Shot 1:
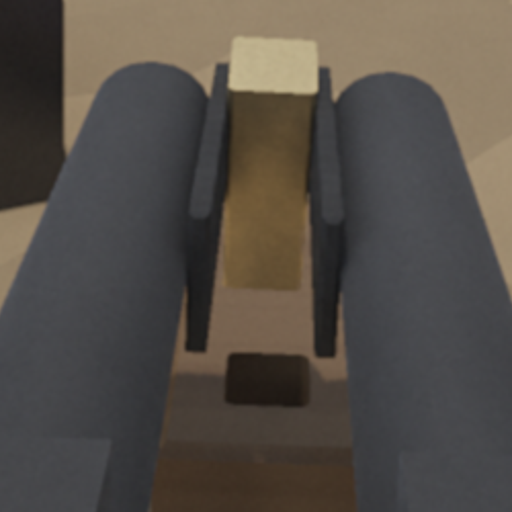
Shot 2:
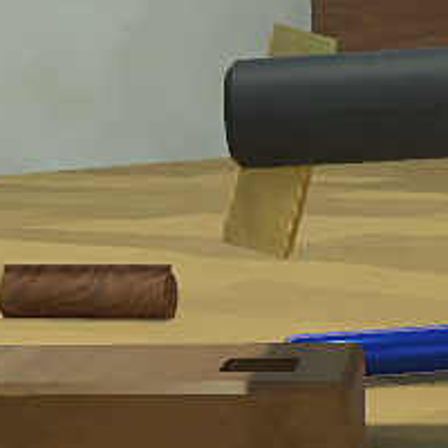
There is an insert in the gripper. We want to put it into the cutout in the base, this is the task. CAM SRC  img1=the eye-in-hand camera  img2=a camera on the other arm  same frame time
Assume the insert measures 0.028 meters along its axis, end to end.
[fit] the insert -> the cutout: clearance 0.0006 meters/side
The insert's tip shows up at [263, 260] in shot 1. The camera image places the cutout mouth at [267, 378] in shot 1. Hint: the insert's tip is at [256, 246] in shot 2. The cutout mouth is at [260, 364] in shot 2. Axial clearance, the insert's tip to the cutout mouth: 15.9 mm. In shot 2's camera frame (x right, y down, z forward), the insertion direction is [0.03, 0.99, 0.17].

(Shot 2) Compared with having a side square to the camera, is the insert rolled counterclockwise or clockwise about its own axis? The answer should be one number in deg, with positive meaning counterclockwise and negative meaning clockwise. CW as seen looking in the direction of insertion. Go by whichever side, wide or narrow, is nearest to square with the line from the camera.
-6
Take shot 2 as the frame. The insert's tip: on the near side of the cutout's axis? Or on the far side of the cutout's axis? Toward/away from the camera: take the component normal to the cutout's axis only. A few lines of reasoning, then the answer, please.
Shot 2: tip at [256, 246], cutout at [260, 364]
Shot 1: tip at [263, 260], cutout at [267, 378]
Let g be the gap along the axis, d the offset away from shot 2's camera, and s the offset to the right in shot 2
s ≈ 0.0 mm
In shot 2 it looks 15.4 mm out along the axis: 0.98 g + 0.19 d = 15.4
In shot 1 it looks -1.1 mm across the axis (right is positive): 0.99 d + 0.14 s = -1.1
Solving: g = 15.9 mm, d = -1.1 mm
=> near side
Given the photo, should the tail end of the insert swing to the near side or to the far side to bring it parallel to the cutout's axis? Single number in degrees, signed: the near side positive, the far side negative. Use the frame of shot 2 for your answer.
-2
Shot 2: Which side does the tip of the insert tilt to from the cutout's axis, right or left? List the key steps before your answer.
Tip at [256, 246]
20 mm back along its center line: [294, 96]
If it were straight, that would be at [251, 91]
The difference has a component of 42.2 px right
At about 7.82 px/mm, that's 42.2 / 7.82 = 5.4 mm
Its tail end leans asin(5.4 / 20) = 16° that way, so its tip points left
=> left
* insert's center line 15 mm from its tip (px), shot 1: [268, 161]
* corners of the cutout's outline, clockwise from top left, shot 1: [227, 351], [309, 354], [310, 408], [222, 404]
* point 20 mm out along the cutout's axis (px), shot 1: [274, 227]
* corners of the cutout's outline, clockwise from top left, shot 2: [228, 358], [301, 357], [294, 371], [217, 372]
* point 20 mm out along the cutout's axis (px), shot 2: [255, 214]
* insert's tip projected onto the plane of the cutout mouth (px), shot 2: [260, 366]
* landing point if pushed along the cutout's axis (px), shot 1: [257, 379]
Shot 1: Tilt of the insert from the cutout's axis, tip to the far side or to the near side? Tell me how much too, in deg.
16° to the far side
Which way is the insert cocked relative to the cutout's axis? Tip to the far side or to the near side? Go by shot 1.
far side
